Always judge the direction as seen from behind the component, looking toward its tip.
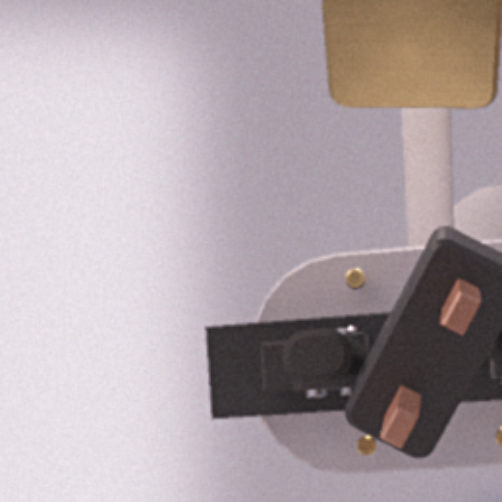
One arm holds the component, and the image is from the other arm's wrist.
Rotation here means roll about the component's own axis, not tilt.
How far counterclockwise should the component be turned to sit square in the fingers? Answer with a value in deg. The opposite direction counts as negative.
-31.7
